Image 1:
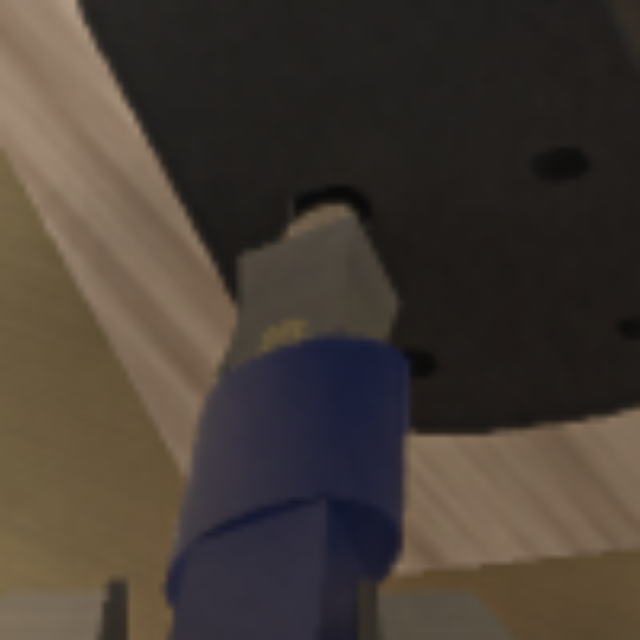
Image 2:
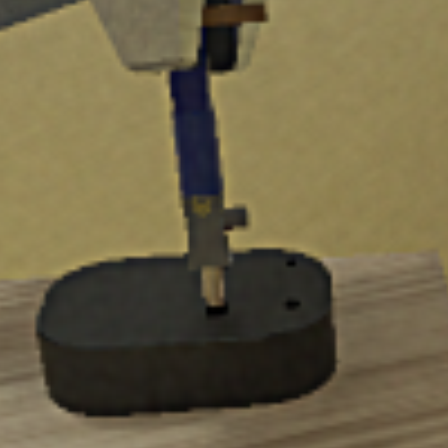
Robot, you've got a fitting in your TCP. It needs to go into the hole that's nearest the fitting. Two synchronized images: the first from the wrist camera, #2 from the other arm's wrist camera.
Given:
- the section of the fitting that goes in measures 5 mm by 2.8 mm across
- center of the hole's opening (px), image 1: [331, 211]
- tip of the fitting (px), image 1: [326, 220]
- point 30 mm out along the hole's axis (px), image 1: [147, 600]
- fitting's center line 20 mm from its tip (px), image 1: [299, 430]
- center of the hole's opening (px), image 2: [216, 309]
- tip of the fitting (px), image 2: [215, 304]
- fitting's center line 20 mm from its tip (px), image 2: [200, 176]
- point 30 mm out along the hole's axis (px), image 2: [194, 125]
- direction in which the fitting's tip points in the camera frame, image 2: [0.08, 0.97, 0.21]
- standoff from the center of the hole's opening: 0.9 mm
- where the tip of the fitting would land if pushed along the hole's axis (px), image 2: [216, 309]
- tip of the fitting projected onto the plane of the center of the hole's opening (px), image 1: [330, 211]

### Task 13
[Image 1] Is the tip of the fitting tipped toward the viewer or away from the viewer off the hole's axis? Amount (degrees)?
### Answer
12° away

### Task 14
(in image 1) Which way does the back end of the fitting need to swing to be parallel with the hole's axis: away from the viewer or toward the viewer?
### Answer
away

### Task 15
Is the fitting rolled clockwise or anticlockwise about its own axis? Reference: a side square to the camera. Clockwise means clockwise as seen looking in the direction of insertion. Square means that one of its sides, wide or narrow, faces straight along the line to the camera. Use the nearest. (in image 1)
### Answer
anticlockwise

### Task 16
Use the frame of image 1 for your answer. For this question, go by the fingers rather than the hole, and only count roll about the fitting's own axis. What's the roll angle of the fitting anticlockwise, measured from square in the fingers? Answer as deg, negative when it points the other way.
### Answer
+25

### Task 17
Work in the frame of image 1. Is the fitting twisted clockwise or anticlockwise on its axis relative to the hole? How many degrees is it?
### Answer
0°
